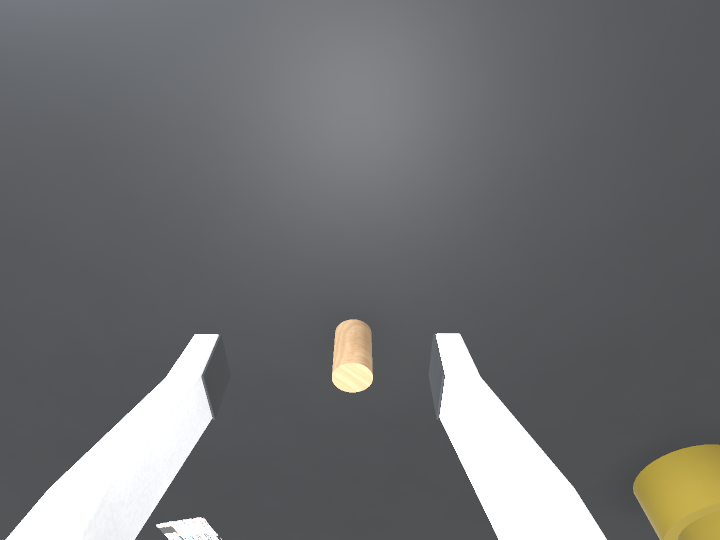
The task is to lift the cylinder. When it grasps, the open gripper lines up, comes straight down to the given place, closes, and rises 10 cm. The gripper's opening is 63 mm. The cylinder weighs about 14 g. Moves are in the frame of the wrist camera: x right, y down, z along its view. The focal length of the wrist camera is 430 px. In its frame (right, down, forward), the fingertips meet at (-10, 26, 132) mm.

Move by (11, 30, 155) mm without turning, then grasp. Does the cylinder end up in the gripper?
Yes.

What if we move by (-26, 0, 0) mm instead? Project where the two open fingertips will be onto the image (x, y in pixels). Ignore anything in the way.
(142, 355) and (347, 355)

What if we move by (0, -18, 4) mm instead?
(229, 296) and (428, 295)

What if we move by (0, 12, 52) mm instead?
(263, 360) and (410, 359)
